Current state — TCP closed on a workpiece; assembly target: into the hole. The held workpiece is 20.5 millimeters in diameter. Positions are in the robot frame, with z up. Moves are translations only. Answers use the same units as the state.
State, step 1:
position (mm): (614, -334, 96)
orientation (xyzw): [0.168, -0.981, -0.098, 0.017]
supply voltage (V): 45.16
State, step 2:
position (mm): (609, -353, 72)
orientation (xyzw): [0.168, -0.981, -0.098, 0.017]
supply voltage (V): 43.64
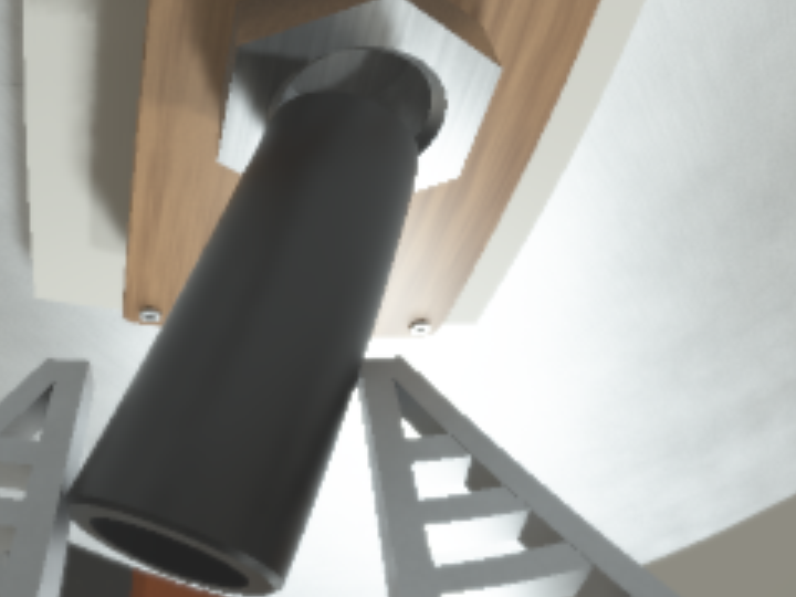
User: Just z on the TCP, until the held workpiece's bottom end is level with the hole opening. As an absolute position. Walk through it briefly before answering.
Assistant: Now at (609, -353, 72)
Move by (0, 0, -5)
x: 609 + 0 = 609
y: -353 + 0 = -353
z: 72 - 5 = 67
So: (609, -353, 67)
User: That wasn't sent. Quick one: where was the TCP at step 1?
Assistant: (614, -334, 96)
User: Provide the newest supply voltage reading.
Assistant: 43.64 V
